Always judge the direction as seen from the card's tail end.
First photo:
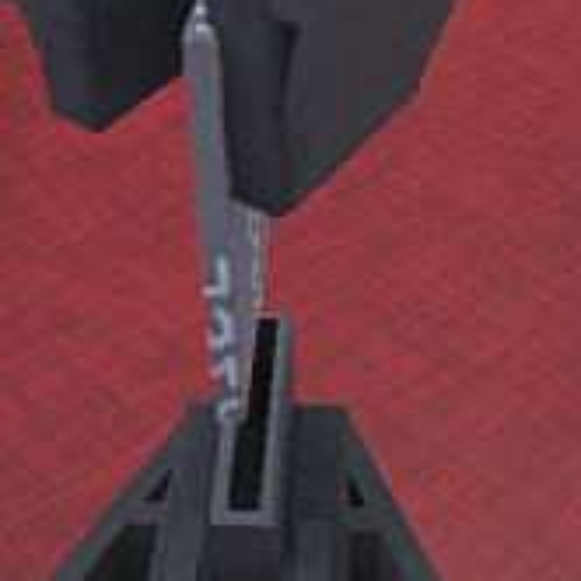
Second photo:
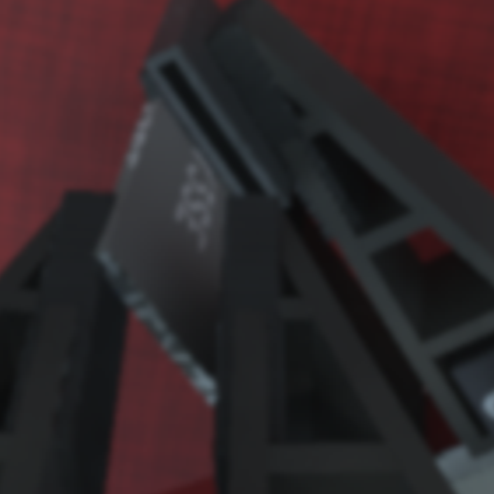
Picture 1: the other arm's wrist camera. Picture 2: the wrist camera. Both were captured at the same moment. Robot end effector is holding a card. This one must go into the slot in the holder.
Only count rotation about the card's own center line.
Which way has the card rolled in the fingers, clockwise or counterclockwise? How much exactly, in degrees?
counterclockwise, 32 deg

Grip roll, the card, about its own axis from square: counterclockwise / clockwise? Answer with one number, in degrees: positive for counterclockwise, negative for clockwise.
32
